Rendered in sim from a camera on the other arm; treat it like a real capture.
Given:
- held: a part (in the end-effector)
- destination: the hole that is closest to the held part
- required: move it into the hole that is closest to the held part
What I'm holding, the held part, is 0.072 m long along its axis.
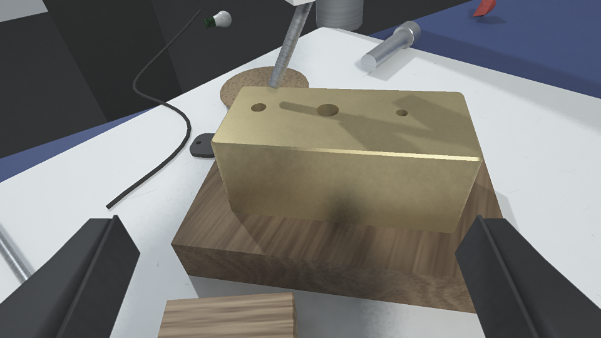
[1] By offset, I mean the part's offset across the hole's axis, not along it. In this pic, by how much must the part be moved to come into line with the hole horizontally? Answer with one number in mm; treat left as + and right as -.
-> +8 mm

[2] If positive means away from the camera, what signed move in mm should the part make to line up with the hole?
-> -5 mm

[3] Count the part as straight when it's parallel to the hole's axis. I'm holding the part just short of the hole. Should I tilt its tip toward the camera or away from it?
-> Away from the camera.

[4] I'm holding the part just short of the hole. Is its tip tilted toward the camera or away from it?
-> Toward the camera.

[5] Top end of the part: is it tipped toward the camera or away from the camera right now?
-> away

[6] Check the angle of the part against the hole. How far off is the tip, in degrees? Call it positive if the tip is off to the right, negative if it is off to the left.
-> -28°

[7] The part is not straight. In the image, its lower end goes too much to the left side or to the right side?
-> left

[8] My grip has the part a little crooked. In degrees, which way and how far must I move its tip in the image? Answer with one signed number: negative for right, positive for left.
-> -28°
